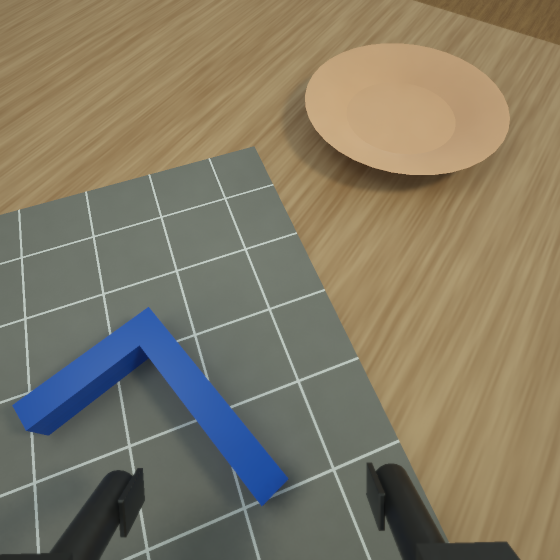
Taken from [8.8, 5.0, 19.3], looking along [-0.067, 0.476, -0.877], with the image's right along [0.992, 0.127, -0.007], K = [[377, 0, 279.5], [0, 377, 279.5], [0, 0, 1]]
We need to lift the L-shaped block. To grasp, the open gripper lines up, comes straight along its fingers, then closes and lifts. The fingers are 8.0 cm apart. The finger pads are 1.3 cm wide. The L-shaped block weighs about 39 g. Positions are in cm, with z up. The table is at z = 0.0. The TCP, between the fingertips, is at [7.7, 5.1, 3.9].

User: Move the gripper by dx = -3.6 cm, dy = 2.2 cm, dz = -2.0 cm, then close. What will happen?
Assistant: It slips out of the fingers as they lift.

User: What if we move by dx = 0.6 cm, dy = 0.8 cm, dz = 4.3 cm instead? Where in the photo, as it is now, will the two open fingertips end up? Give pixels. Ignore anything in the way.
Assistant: [124, 451] and [419, 444]
